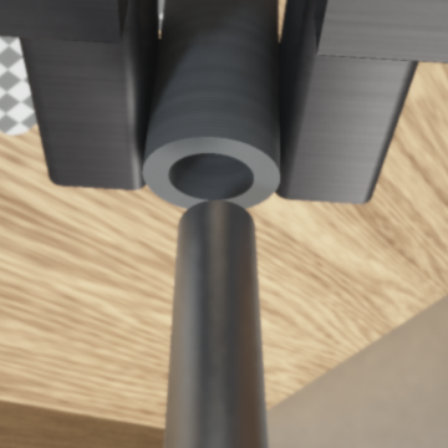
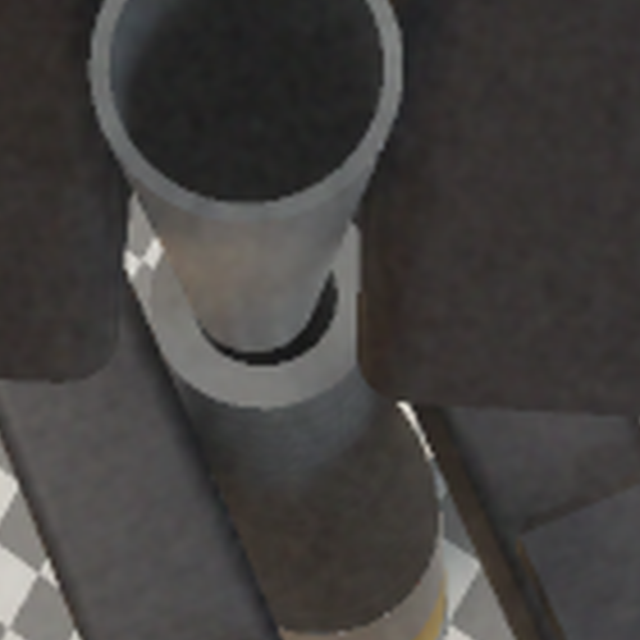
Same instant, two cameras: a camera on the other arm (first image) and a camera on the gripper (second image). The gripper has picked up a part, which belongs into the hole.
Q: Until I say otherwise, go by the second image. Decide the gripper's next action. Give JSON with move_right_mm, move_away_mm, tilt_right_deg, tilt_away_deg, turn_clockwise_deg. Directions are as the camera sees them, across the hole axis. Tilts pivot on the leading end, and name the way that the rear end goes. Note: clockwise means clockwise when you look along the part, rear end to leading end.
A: {"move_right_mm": 0.6, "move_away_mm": 2.3, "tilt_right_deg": -1, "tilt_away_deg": 17, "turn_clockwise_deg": 0}
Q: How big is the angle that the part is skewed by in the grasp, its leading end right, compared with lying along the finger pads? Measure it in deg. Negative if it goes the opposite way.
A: 1
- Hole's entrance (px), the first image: [211, 177]
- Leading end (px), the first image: [216, 229]
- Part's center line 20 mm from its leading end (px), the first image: [216, 378]
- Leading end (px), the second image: [253, 288]
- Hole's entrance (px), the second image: [264, 296]
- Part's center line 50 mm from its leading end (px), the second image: [251, 232]
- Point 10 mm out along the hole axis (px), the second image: [252, 249]
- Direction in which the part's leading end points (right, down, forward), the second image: [0.01, 0.08, 1.00]
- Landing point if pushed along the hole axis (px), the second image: [263, 326]
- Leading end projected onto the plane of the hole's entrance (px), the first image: [219, 168]
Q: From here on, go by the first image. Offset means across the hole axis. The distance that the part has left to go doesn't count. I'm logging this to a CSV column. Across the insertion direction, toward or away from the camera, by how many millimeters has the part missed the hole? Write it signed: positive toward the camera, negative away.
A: 2
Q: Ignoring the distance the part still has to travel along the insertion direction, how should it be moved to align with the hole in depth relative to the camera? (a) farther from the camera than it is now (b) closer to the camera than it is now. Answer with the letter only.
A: a
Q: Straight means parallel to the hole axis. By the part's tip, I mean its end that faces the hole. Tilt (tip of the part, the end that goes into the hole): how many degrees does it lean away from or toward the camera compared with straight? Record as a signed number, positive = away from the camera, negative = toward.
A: 17°
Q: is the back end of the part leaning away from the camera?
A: no
